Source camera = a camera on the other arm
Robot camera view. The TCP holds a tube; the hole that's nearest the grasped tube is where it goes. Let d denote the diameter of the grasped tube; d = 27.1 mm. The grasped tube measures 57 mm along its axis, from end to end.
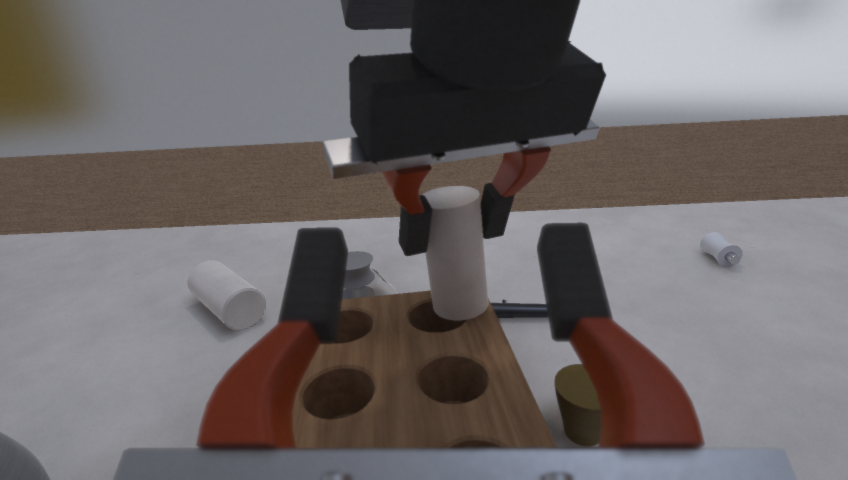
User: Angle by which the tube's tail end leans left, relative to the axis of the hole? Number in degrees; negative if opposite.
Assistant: 4
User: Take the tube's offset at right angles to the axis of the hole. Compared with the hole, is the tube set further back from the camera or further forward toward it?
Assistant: Further back
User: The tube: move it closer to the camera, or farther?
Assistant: Closer
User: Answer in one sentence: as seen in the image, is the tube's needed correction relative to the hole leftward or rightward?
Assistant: Its needed correction is leftward.
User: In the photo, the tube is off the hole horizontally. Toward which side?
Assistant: The right side
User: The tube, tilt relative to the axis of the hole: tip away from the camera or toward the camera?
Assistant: away
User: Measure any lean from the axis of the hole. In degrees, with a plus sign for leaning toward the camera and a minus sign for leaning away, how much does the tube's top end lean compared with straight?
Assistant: +2°
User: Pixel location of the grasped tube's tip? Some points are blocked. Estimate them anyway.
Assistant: (460, 305)
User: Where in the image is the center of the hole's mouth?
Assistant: (437, 314)
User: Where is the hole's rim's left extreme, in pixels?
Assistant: (408, 315)
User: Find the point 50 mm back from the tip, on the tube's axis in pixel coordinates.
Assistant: (450, 211)
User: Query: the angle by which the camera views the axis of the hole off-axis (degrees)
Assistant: 57 deg
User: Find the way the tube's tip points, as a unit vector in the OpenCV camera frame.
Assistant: [0.13, 0.89, 0.43]
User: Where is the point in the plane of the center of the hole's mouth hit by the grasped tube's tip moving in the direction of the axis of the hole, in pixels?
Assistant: (460, 307)
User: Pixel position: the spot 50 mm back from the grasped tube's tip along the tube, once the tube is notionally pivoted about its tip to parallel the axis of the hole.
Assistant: (458, 209)
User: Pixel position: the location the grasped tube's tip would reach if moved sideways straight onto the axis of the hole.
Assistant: (437, 311)
